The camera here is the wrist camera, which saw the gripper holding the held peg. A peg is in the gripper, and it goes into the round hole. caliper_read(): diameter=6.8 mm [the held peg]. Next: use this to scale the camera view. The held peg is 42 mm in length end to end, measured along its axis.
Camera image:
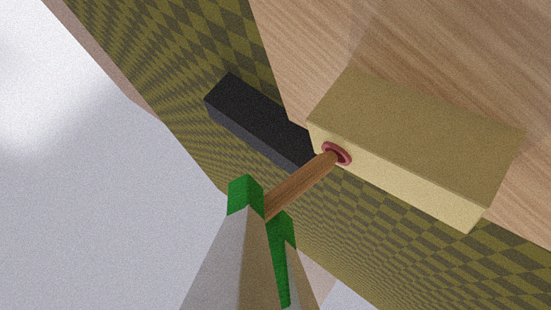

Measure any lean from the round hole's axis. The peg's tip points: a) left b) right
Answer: b
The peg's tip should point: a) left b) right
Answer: a
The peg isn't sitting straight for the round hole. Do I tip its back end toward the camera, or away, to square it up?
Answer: Away
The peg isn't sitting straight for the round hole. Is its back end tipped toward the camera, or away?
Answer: Toward
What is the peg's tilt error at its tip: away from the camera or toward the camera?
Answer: The tip is off by 15° away from the camera.
